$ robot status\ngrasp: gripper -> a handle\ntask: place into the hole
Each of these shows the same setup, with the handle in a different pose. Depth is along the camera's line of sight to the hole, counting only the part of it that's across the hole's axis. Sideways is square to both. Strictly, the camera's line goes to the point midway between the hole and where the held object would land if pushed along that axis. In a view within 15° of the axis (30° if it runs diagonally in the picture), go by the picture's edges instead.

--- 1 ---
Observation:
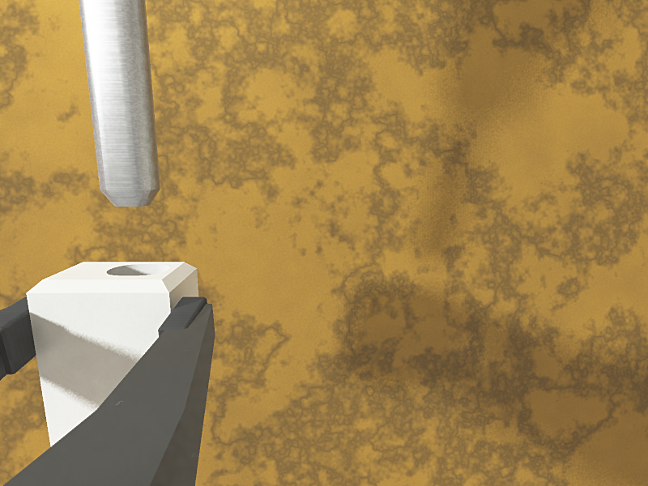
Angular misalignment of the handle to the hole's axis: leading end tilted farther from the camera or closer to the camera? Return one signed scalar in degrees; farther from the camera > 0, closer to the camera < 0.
0
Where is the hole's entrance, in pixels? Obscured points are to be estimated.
[138, 269]
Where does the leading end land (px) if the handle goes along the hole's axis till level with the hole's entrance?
[138, 269]

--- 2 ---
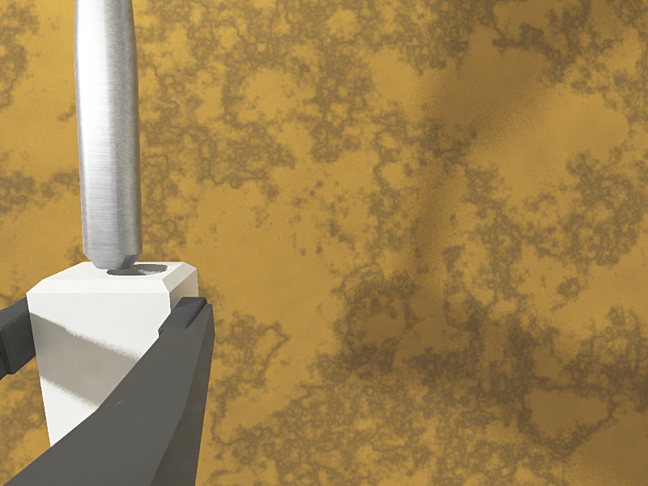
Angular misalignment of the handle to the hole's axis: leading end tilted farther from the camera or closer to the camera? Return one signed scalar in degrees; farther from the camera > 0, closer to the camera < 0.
-2
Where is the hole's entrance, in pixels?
[138, 269]
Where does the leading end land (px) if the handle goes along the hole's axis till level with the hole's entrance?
[114, 270]

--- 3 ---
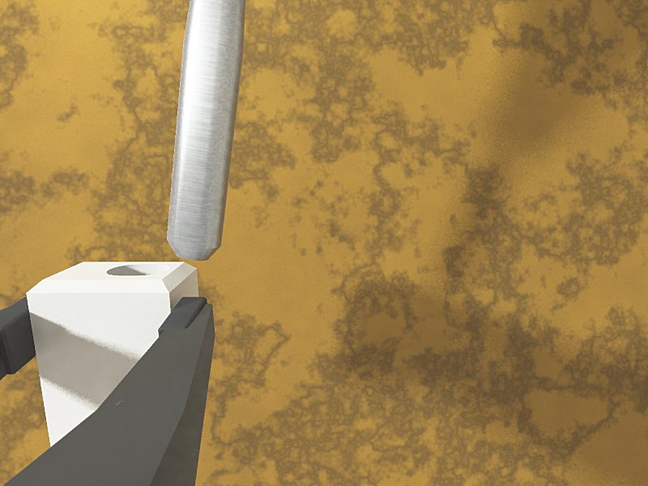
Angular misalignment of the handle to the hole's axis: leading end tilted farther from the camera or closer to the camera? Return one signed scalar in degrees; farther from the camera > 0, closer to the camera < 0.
4
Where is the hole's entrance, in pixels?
[138, 269]
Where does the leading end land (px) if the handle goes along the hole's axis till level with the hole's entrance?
[193, 266]

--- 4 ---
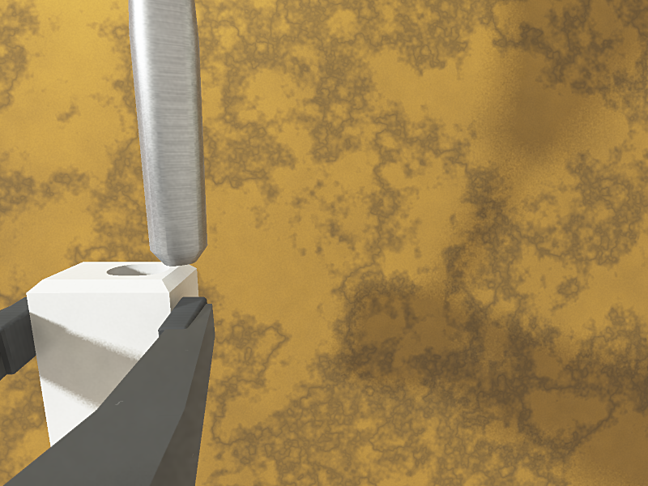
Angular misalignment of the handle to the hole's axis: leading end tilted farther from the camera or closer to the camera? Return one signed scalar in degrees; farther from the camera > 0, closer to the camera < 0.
9
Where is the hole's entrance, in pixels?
[138, 269]
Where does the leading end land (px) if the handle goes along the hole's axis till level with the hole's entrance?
[181, 269]

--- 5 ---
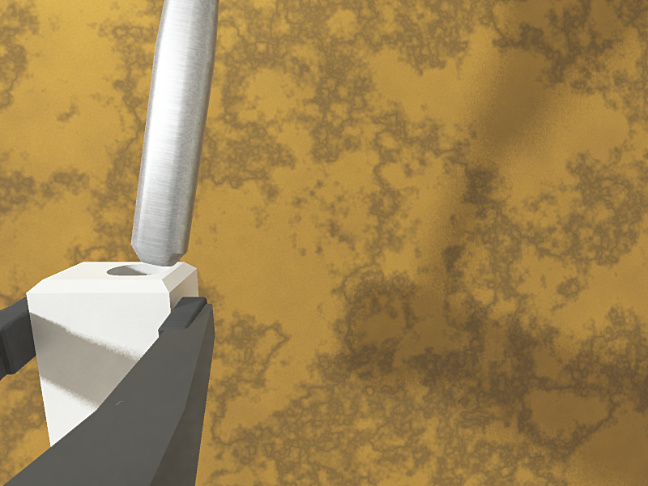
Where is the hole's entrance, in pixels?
[138, 269]
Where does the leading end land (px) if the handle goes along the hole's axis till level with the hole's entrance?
[158, 269]
